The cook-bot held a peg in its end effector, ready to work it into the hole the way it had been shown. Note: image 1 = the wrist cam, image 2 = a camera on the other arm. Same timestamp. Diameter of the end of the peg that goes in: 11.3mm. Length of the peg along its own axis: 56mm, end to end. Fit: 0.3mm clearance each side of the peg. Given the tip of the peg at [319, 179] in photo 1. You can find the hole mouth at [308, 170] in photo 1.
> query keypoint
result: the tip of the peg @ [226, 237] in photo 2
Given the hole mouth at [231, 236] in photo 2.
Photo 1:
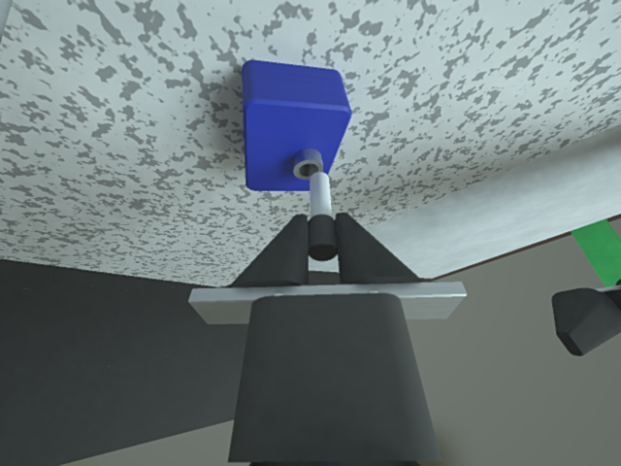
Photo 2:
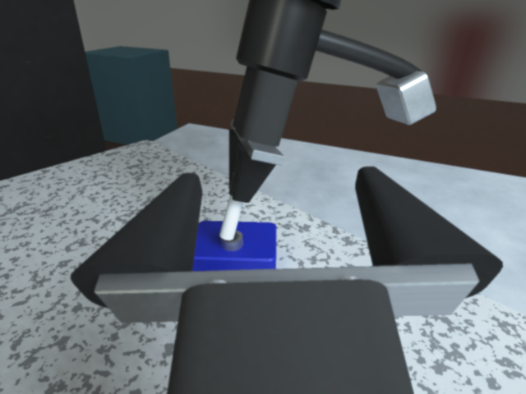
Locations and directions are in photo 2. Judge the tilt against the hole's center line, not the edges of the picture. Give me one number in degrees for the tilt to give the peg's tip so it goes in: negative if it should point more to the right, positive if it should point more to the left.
-15.6°
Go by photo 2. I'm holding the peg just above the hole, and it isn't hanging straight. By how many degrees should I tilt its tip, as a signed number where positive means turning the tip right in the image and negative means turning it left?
15.6°
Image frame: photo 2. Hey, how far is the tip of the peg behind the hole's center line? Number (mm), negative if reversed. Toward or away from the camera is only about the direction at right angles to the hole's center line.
-6.3
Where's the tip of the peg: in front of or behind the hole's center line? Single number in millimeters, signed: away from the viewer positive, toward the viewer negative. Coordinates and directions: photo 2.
-6.3
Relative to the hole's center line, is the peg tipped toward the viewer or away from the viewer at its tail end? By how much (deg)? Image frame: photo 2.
Away, 8.4°
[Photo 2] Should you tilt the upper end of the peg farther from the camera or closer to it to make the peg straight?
closer
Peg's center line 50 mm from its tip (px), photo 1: [322, 243]
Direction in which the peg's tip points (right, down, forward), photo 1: [-0.01, -0.75, 0.66]
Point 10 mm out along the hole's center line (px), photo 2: [231, 226]
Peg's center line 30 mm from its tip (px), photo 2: [235, 203]
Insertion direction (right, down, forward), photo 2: [-0.01, 0.87, 0.49]
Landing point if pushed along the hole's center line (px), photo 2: [226, 241]
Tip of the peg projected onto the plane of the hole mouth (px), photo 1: [318, 174]
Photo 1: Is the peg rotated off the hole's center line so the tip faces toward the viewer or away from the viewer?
Away
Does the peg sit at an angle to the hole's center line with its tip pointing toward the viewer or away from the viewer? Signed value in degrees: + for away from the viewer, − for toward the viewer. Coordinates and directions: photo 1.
16.9
